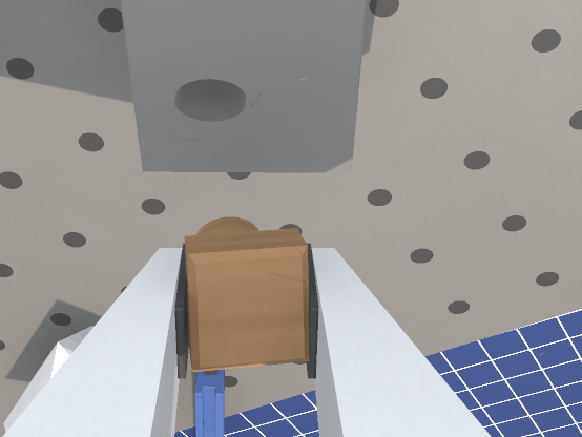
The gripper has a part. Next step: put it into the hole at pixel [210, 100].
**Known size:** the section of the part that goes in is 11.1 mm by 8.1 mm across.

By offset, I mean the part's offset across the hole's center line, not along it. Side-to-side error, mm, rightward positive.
4.4 mm
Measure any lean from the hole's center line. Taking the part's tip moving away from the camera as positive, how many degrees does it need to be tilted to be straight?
-32°
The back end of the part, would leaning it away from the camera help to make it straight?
Yes
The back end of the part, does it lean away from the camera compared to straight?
No
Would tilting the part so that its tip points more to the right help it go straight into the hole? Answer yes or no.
yes
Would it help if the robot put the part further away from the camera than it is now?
No
